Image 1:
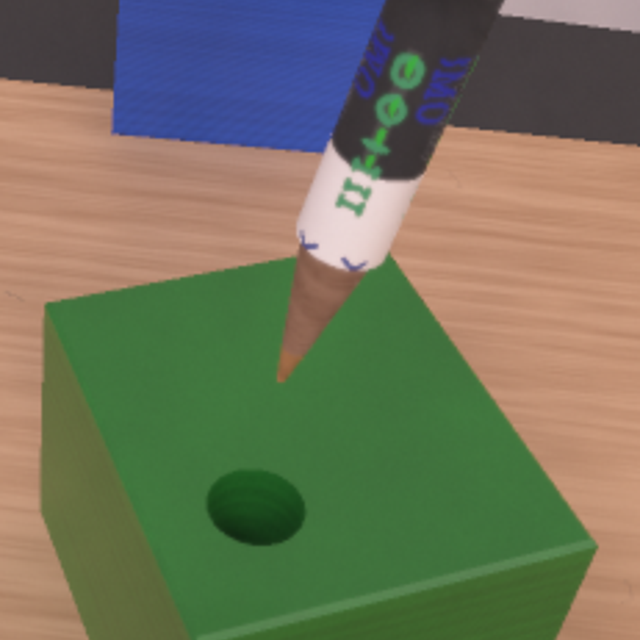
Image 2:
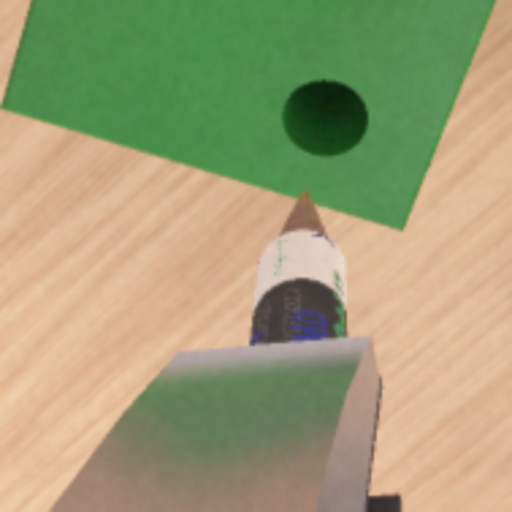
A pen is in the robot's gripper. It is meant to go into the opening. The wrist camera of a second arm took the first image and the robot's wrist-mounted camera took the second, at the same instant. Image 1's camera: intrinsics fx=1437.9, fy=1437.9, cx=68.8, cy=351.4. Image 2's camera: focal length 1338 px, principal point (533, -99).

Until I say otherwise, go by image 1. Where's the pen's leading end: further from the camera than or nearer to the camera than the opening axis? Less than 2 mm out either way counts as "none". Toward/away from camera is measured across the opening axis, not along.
none

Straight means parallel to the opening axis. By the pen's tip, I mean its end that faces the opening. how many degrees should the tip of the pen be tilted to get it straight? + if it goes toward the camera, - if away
-2.4°

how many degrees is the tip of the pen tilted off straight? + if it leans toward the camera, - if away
+2.4°

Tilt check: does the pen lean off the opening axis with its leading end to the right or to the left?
Left
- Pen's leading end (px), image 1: (280, 379)
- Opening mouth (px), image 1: (255, 506)
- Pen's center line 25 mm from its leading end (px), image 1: (345, 228)
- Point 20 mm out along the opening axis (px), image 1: (274, 405)
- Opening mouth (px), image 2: (325, 118)
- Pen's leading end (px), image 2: (305, 194)
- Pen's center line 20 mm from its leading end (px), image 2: (302, 258)
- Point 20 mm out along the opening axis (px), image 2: (311, 185)
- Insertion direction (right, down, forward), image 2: [-0.05, -0.33, 0.94]
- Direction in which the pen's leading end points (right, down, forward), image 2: [-0.15, -0.19, 0.97]
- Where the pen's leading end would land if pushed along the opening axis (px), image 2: (322, 113)
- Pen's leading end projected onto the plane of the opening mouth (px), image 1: (258, 501)

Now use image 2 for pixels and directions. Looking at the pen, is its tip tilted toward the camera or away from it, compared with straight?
away

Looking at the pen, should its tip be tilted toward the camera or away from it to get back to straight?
toward

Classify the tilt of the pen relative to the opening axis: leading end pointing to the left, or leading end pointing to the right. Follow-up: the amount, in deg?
Left, 3.9°

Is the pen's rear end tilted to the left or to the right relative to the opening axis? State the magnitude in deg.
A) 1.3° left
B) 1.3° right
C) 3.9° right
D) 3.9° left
C
